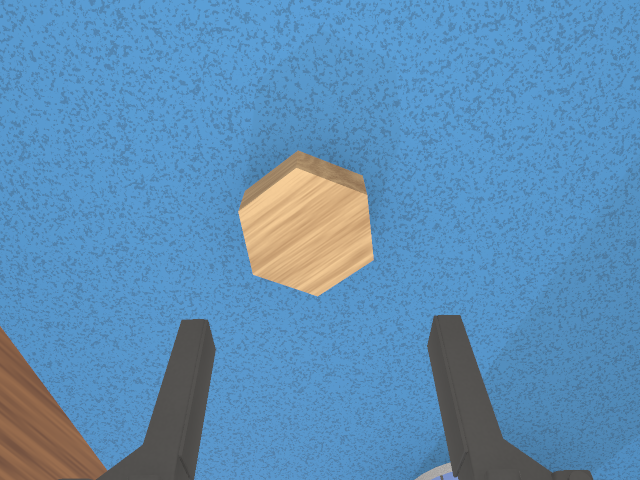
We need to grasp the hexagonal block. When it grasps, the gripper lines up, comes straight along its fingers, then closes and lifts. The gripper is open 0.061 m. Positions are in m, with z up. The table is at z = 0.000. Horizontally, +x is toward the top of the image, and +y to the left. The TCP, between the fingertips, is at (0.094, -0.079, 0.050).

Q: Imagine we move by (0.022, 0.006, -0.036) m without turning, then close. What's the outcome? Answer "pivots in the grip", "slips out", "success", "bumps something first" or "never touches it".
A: success
